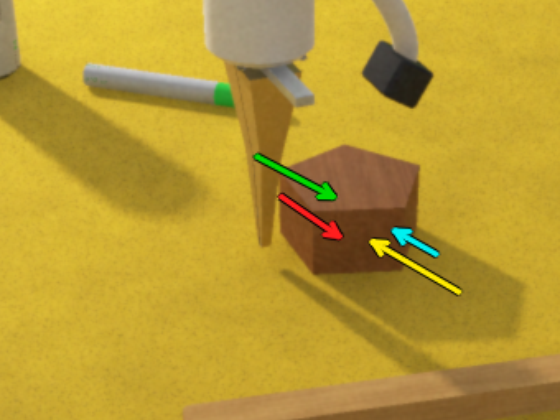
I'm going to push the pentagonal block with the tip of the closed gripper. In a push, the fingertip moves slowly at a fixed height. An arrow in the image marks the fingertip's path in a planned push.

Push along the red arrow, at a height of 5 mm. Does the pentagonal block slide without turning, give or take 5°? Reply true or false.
false
